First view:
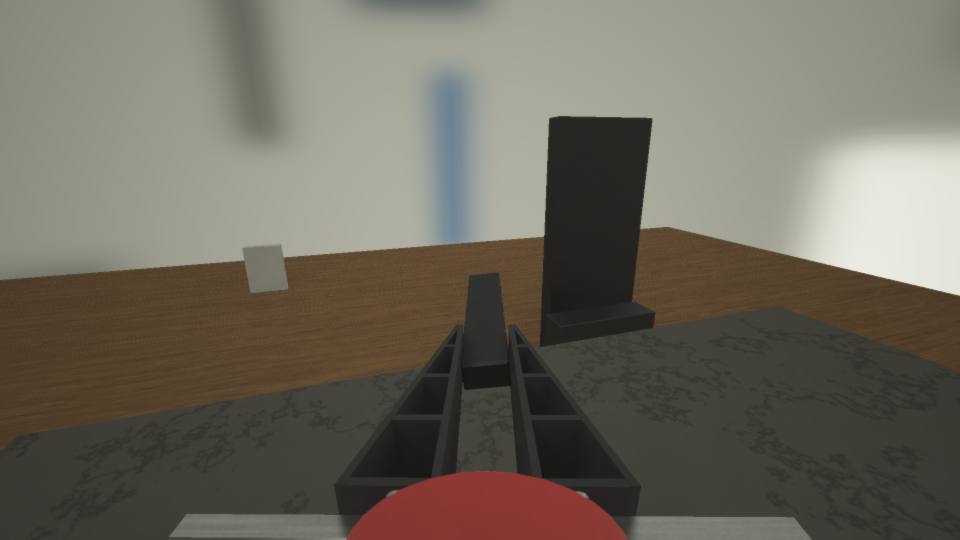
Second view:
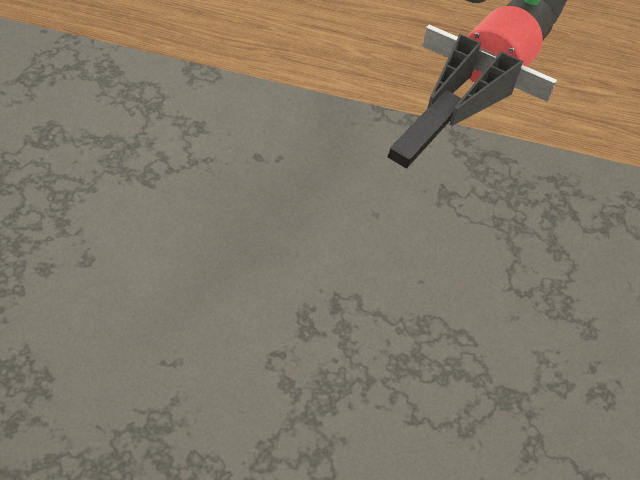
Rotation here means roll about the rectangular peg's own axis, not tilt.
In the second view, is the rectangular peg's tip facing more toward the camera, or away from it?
toward

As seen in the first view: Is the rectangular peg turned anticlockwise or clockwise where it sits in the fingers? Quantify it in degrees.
anticlockwise, 6°

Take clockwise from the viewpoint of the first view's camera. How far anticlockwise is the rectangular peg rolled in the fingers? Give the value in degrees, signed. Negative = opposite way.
+6

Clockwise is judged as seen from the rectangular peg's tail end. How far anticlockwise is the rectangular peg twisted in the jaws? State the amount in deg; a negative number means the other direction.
+6
